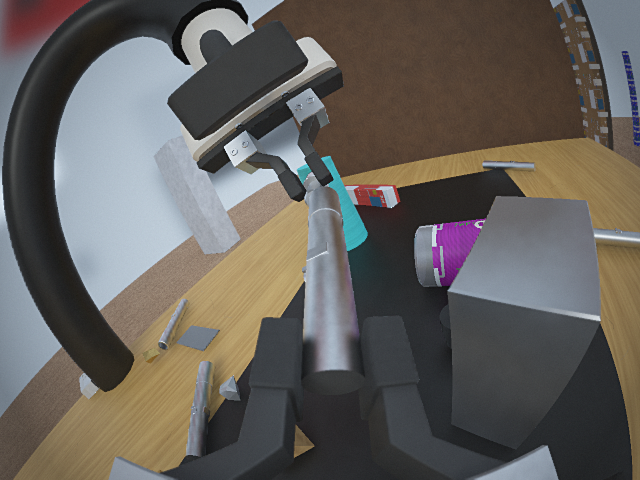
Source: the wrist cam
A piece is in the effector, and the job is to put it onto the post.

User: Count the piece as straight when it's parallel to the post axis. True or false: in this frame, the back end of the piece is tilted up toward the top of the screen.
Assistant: False
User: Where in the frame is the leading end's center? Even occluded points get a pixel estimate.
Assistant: (324, 199)
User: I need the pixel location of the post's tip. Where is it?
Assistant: (314, 199)
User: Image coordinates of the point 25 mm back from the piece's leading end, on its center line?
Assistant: (325, 226)
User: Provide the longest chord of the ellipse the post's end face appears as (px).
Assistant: 17
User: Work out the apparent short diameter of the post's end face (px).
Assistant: 17
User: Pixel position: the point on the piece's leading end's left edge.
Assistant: (309, 200)
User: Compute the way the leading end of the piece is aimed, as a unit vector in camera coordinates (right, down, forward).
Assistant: [-0.01, -0.55, 0.84]
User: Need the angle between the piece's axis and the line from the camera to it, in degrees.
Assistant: 24
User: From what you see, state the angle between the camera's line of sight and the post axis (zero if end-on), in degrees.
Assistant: 9
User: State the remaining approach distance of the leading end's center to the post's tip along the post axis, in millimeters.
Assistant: Hard to tell when looking along the axis: probably 0 to 9 mm. A look from the side would help.
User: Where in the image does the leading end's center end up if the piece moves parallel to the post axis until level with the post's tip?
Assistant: (324, 199)
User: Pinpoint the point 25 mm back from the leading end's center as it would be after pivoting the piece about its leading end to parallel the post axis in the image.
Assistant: (325, 210)
